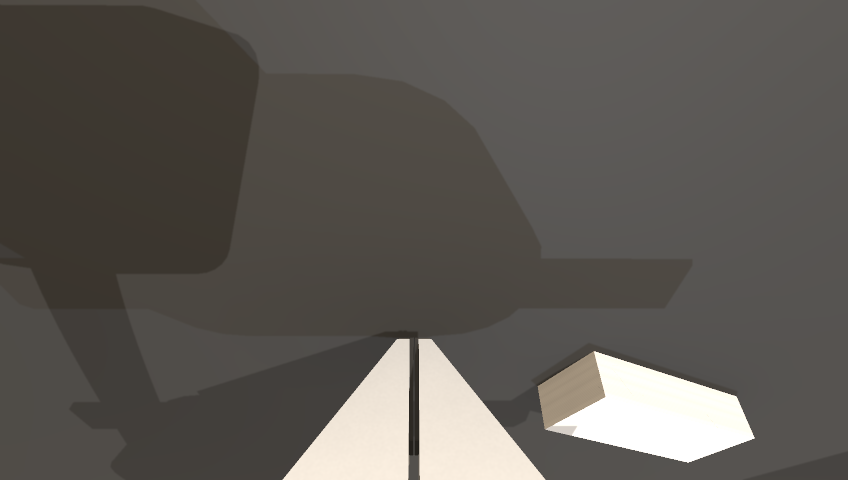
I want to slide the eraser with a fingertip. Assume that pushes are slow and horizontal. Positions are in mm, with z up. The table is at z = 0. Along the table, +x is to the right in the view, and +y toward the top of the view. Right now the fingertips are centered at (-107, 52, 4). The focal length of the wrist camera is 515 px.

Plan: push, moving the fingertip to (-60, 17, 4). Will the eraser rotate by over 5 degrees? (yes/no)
yes

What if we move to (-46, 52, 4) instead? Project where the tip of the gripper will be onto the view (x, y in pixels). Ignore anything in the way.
(665, 343)
